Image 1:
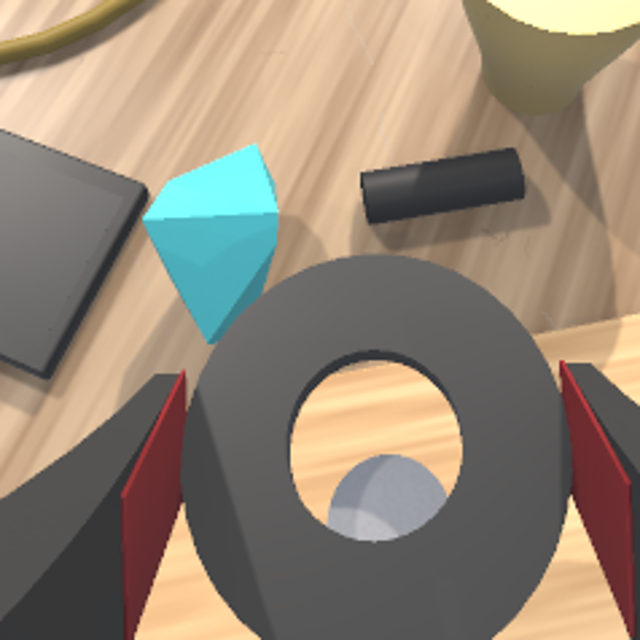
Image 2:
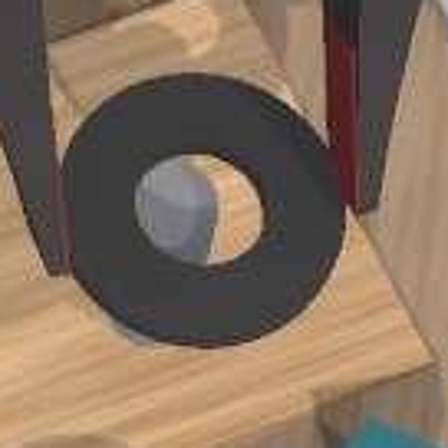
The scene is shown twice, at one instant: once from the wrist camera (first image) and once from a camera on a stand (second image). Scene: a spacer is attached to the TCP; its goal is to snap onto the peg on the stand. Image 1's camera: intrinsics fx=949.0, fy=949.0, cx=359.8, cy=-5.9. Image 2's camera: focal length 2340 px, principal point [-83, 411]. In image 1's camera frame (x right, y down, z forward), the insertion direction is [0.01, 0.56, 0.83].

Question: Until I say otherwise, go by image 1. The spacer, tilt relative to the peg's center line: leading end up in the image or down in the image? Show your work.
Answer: Leading end at [375, 448]
10 mm back along its center line: [371, 430]
If it were straight, that would be at [375, 435]
The difference has a component of 5.0 px up in the image
At about 8.1 px/mm, that's 5.0 / 8.1 = 0.6 mm
Its top leans asin(0.6 / 10) = 3° that way, so its leading end points down in the image
Answer: Down
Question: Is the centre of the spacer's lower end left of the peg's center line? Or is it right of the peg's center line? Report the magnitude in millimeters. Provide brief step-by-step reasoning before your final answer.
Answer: Leading end at [375, 448], peg at [390, 523]
Gap along the axis ≈ 11.1 mm
Pushed straight on, it lands at [375, 460]
Its miss has a component of 13.9 px left
Scale that way ≈ 6.68 px/mm
Offset = 13.9 / 6.68 = 2.1 mm
Answer: Left, 2.1 mm
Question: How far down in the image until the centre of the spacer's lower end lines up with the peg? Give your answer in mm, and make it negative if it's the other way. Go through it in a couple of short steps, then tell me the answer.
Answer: Leading end at [375, 448], peg at [390, 523]
Gap along the axis ≈ 11.1 mm
Pushed straight on, it lands at [375, 460]
Its miss has a component of 63.2 px up in the image
Scale that way ≈ 7.49 px/mm
Offset = 63.2 / 7.49 = 8.4 mm
Answer: 8.4
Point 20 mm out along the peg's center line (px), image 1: [392, 508]
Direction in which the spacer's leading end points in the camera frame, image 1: [0.07, 0.61, 0.79]
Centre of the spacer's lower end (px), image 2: [197, 214]
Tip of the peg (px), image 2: [170, 204]
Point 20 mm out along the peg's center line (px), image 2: [179, 154]
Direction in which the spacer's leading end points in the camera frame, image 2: [-0.05, 0.33, 0.94]
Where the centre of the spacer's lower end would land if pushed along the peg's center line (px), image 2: [191, 240]
